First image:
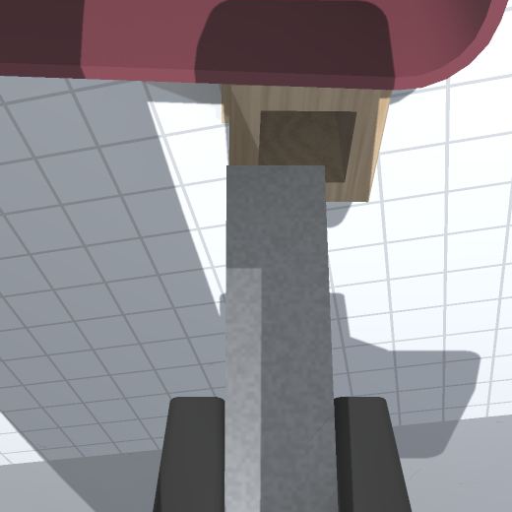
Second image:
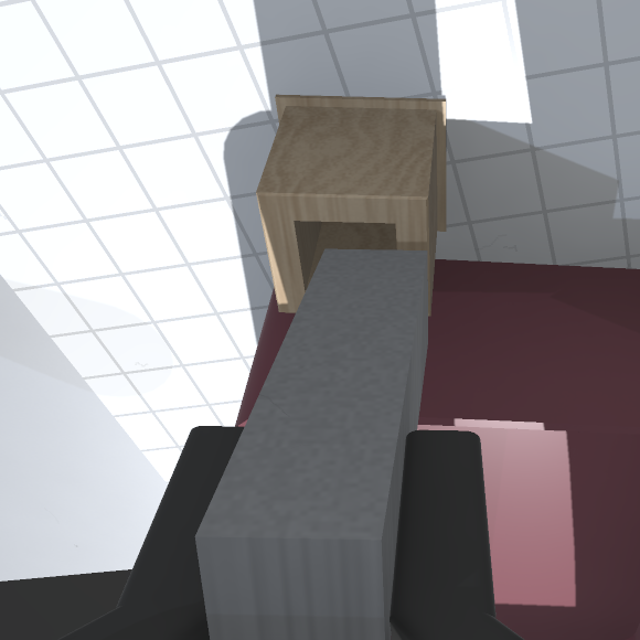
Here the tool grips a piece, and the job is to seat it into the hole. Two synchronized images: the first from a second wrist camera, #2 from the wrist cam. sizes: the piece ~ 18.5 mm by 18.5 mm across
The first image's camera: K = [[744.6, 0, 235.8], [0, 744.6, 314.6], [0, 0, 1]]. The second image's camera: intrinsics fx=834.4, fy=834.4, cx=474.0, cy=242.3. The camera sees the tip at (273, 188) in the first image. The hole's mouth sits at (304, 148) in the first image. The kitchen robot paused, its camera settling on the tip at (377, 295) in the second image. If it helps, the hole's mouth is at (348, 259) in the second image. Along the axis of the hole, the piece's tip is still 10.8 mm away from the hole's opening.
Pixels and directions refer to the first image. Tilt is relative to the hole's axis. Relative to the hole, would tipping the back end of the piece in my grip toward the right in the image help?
Yes
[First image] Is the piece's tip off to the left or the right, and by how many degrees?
The right, 2°
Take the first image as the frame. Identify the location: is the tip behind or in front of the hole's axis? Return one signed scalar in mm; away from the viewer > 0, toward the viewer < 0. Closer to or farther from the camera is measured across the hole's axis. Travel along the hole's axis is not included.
0.3
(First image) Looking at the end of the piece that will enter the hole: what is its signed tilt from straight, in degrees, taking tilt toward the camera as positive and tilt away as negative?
19°
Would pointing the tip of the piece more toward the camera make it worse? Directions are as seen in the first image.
Yes
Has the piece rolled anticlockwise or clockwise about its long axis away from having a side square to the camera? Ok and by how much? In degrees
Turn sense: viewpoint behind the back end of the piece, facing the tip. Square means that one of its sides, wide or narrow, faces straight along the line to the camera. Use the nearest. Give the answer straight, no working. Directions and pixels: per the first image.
clockwise, 3°
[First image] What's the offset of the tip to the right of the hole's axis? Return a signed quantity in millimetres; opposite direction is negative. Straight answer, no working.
-6.9
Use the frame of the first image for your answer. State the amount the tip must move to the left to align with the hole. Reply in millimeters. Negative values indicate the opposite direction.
-6.9
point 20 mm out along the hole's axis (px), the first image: (310, 218)
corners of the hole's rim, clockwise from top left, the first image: (260, 110), (357, 111), (344, 182), (257, 182)
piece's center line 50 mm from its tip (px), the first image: (277, 438)
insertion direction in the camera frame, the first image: [0.00, -0.80, 0.60]
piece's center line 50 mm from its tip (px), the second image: (332, 467)
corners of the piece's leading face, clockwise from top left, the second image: (324, 248), (427, 250), (428, 340), (330, 339)
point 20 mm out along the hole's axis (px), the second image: (334, 336)
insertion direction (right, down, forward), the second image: [0.02, -0.66, 0.75]
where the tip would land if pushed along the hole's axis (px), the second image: (383, 256)
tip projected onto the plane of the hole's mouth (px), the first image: (271, 152)
